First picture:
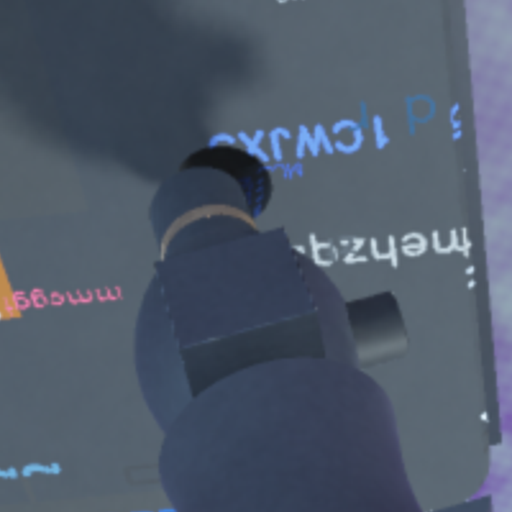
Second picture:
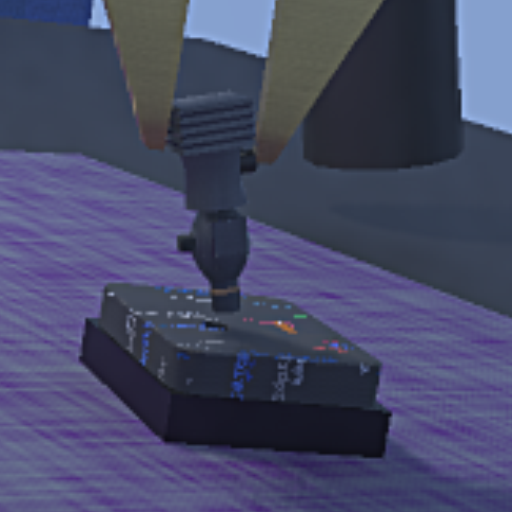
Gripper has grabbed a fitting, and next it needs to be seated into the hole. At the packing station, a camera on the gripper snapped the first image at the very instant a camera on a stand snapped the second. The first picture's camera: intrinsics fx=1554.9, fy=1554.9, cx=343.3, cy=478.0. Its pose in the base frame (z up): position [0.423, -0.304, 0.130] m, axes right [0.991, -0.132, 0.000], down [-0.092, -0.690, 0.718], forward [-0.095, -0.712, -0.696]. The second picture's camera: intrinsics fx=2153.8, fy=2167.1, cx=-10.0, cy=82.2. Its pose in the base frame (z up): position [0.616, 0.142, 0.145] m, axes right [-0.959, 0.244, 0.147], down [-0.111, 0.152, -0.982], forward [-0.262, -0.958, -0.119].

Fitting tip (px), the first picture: (196, 206)
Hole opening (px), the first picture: (223, 186)
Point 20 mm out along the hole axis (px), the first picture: (209, 346)
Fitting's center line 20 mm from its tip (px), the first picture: (252, 370)
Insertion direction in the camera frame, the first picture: [0.00, -0.72, 0.70]
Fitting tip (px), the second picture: (226, 309)
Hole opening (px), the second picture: (215, 325)
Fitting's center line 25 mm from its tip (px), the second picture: (217, 216)
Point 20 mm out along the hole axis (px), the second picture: (227, 251)
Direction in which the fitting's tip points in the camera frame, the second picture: [0.12, 0.98, 0.14]
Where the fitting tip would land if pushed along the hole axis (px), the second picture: (223, 328)
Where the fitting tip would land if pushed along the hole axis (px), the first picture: (200, 169)
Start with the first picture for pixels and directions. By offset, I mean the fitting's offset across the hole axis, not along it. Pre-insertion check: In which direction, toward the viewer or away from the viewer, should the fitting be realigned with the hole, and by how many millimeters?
Away from the viewer, 1.4 mm
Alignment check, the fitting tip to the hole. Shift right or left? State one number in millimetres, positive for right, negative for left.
2.0
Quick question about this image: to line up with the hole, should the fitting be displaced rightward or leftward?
It should be displaced rightward.
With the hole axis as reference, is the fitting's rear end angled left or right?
Right
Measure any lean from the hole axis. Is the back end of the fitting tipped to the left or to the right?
right
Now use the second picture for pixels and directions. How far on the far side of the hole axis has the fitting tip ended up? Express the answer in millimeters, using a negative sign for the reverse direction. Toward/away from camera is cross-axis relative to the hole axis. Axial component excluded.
-1.1
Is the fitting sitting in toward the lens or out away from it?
in
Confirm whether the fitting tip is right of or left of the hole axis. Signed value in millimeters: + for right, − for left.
2.1
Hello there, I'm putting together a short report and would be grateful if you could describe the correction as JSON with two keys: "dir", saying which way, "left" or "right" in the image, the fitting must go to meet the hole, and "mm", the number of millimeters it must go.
{"dir": "left", "mm": 2.1}
